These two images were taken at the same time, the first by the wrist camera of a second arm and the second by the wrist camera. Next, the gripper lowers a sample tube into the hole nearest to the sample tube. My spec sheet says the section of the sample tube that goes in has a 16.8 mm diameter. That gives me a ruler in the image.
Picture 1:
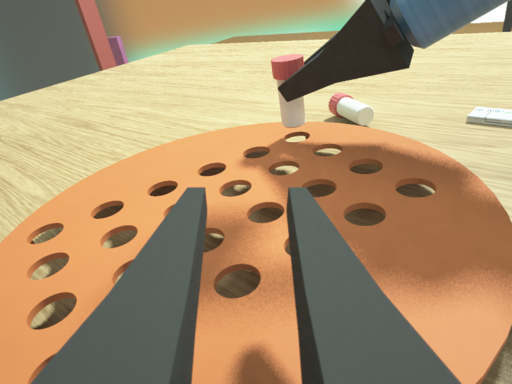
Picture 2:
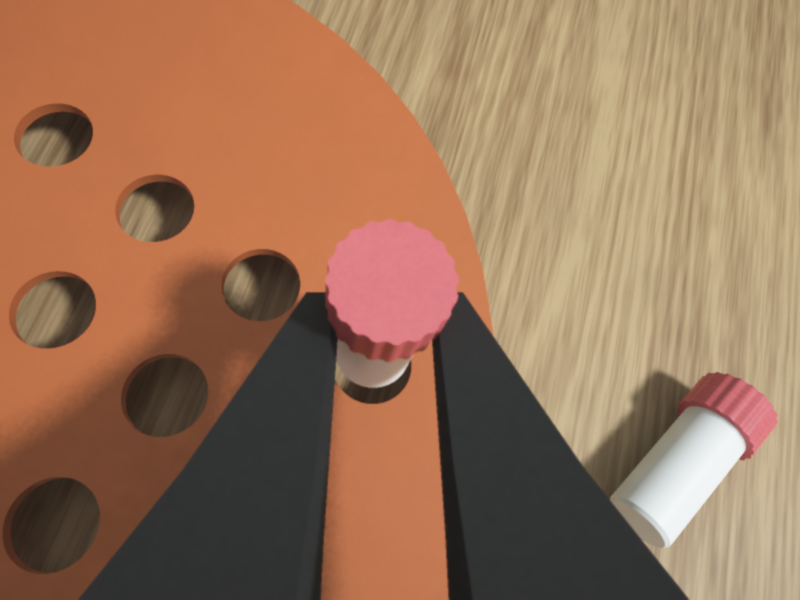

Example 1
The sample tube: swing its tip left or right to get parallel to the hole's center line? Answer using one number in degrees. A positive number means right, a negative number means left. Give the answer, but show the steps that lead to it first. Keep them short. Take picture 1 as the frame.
Tip at (294, 123)
30 mm back along its center line: (289, 81)
If it were straight, that would be at (289, 81)
The difference has a component of 0.1 px right
At about 1.52 px/mm, that's 0.1 / 1.52 = 0.1 mm
Its top leans asin(0.1 / 30) = 0° that way
Answer: 0

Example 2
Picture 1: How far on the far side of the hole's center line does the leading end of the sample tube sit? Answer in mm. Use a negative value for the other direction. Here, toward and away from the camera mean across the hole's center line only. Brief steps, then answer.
Picture 1: tip at (294, 123), hole at (296, 136)
Picture 2: tip at (372, 351), hole at (372, 364)
Let g be the gap along the axis, d the offset away from picture 1's camera, and s the offset to the right in picture 1
s ≈ -0.8 mm
In picture 1 it looks 9.1 mm out along the axis: 0.93 g + 0.38 d = 9.1
In picture 2 it looks -0.8 mm across the axis (right is positive): 0.79 d + 0.61 s = -0.8
Solving: g = 9.9 mm, d = -0.4 mm
Answer: -0.4

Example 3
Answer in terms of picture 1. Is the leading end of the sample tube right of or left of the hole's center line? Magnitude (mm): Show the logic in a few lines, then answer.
Tip at (294, 123), hole at (296, 136)
Gap along the axis ≈ 10.0 mm
Pushed straight in, it lands at (295, 137)
Its miss has a component of 1.2 px left
Scale that way ≈ 1.4 px/mm
Offset = 1.2 / 1.4 = 0.9 mm
Answer: 0.9 mm left
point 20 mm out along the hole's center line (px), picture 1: (293, 109)
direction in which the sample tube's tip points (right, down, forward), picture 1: [0.15, 0.85, 0.50]
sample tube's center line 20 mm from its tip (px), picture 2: (379, 325)
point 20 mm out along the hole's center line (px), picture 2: (379, 342)
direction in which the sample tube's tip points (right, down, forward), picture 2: [-0.11, 0.33, 0.94]
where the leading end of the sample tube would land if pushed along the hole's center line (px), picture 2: (369, 361)

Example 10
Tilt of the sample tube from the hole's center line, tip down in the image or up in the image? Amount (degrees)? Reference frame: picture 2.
0 deg

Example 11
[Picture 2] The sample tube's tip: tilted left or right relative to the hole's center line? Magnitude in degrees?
0 deg
